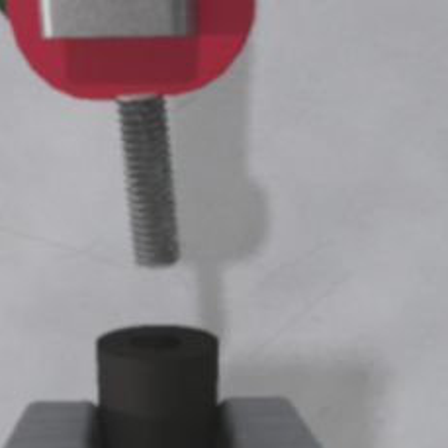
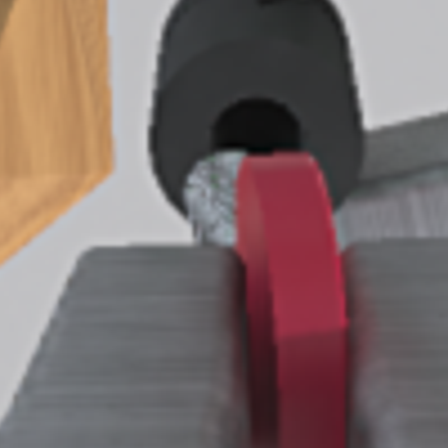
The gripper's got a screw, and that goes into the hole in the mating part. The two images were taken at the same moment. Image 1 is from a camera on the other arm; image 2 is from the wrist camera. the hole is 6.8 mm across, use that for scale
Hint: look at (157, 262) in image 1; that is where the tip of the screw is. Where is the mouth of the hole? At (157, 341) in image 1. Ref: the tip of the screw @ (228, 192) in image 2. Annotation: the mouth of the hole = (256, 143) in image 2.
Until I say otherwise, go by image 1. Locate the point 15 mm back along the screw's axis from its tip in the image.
(144, 134)
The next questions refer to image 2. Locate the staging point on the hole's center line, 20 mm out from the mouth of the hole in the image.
(259, 245)
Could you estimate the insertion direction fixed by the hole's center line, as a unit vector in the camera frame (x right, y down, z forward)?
[-0.01, -0.43, 0.90]
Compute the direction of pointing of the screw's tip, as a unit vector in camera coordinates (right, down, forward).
[-0.13, -0.48, 0.87]
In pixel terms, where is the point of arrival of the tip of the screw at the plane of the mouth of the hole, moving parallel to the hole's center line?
(229, 147)
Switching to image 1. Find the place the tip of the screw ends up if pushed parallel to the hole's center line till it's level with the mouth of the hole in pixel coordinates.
(158, 336)
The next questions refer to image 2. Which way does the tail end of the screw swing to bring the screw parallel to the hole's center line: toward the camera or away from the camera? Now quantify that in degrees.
Toward, 4°
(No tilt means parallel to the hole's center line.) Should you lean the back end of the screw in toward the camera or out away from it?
toward
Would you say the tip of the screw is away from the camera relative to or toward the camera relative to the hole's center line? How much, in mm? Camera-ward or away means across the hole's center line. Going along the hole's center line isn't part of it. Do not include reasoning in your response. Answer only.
Away, 0.3 mm
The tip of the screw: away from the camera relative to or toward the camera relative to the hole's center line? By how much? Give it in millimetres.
Away, 0.3 mm
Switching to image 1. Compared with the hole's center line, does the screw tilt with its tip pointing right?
Yes
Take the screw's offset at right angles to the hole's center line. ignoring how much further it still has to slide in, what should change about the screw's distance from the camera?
make it closer
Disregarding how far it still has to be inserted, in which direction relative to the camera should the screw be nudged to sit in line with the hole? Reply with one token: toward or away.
toward
